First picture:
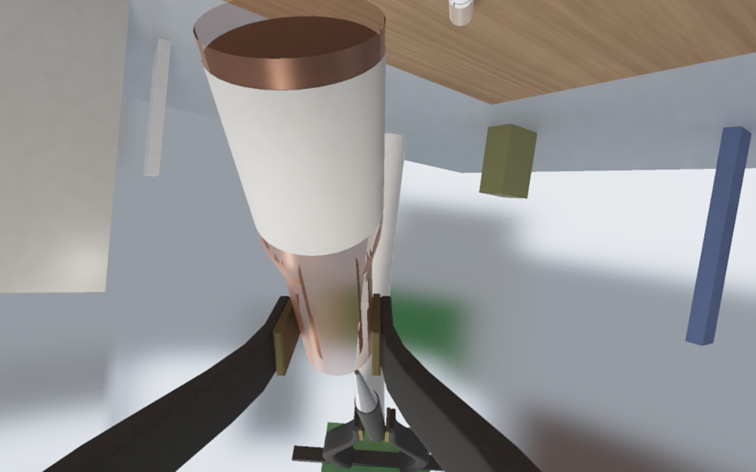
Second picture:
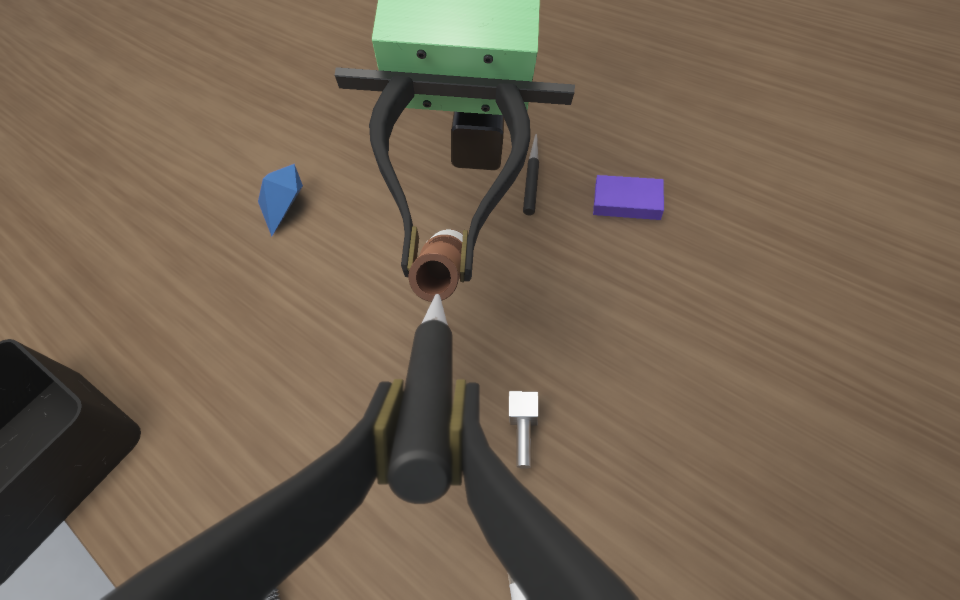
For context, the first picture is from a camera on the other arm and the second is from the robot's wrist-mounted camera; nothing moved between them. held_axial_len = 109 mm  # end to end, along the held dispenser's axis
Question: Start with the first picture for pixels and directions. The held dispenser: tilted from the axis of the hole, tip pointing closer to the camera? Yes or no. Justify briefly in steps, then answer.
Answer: Tip at x=356, y=372
50 mm back along its center line: x=368, y=406
If it were straight, that would be at x=361, y=416
The difference has a component of 9.1 px farther from the camera
At about 2.14 px/mm, that's 9.1 / 2.14 = 4.3 mm
Its rear end leans asin(4.3 / 50) = 5° that way, so its tip points closer to the camera
Answer: Yes
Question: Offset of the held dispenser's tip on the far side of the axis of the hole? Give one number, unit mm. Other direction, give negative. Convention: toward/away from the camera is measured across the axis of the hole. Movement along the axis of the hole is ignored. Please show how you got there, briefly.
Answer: Tip at x=356, y=372, hole at x=339, y=343
Gap along the axis ≈ 27.2 mm
Pushed straight in, it lands at x=353, y=337
Its miss has a component of 4.4 px farther from the camera
Scale that way ≈ 2.73 px/mm
Offset = 4.4 / 2.73 = 1.6 mm
Answer: 1.6
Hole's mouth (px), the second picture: x=433, y=277
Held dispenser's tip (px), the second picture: x=437, y=296
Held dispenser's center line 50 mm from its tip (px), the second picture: x=432, y=348
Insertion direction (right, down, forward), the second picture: [0.01, -0.22, 0.98]
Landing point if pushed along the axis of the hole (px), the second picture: x=443, y=283
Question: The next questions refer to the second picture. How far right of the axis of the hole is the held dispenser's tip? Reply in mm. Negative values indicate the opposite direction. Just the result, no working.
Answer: 4.3
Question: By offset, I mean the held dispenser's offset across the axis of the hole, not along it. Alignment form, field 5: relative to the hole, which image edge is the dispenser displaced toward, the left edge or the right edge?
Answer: Right edge
